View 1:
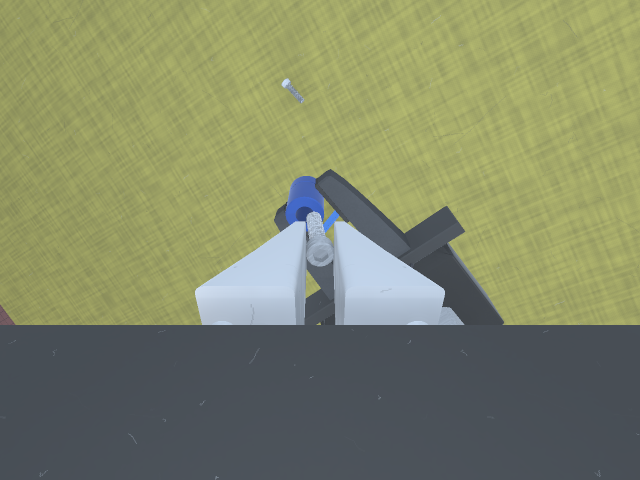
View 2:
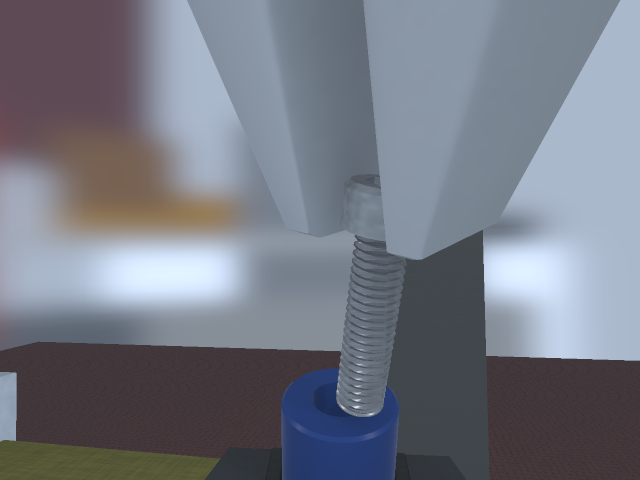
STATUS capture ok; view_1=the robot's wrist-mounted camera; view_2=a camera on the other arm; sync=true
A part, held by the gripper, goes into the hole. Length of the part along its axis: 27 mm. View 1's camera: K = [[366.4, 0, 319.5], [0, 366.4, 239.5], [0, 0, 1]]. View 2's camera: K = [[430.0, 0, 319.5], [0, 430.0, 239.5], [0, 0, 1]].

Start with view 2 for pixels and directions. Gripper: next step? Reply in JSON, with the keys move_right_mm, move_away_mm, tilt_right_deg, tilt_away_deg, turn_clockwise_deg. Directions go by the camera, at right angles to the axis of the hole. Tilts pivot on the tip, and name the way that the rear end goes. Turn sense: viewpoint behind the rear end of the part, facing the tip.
{"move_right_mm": -2.4, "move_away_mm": 2.6, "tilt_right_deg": -5, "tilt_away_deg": 4, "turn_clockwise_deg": 0}
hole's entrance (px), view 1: x=304, y=215
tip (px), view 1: x=313, y=218
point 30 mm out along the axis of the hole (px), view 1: x=301, y=256
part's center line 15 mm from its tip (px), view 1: x=317, y=237
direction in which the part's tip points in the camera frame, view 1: [-0.10, -0.50, 0.86]
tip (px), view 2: x=359, y=401
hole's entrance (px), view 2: x=340, y=398
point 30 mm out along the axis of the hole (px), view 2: x=346, y=164
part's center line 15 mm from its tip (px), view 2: x=374, y=290
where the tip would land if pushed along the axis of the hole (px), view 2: x=358, y=412
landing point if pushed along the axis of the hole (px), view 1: x=313, y=216
